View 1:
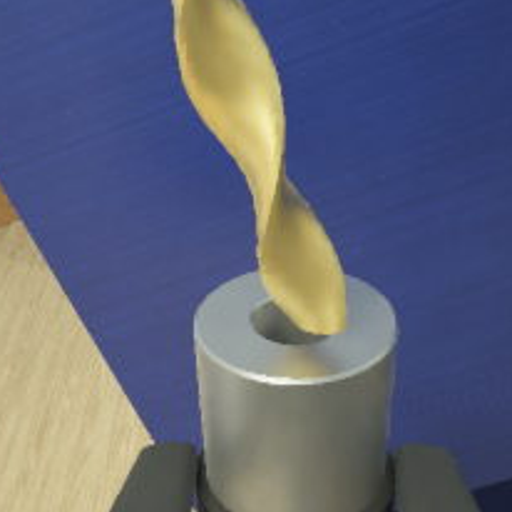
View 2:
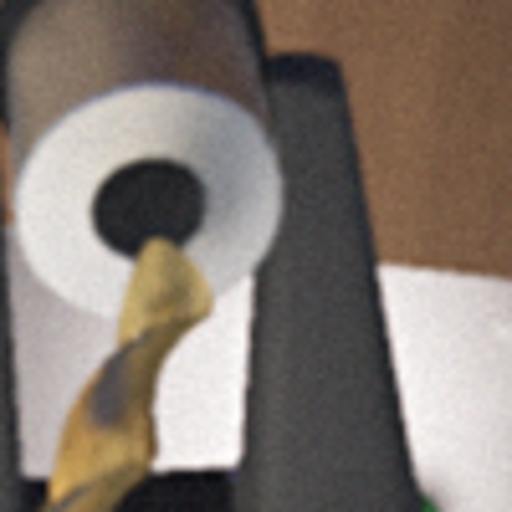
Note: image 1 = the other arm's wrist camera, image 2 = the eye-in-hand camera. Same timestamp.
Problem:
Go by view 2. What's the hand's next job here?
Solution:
Swing the gripped cutter's back end 18° right and 4° to the far side, pivoting on its leading end. Move the gripped cutter 1.8 mm left and 4.9 mm to the near side. Then slide it straight in.
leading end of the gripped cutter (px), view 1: (318, 321)
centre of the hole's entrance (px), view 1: (296, 318)
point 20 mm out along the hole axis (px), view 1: (296, 142)
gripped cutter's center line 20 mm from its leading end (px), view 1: (253, 142)
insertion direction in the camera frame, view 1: [-0.01, 0.76, 0.65]
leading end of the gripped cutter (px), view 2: (180, 274)
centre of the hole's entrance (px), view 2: (149, 210)
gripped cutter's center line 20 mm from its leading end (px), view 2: (122, 414)
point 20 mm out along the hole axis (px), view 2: (170, 355)
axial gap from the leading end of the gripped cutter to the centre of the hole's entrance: 2.7 mm
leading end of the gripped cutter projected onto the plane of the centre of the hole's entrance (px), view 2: (177, 256)
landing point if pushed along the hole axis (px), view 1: (318, 342)
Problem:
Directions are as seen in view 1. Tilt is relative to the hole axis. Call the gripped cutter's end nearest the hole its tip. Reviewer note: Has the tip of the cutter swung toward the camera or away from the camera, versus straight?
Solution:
The tip has swung 2° toward the camera.
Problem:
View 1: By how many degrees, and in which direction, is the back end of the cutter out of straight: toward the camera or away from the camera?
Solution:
2°, away from the camera
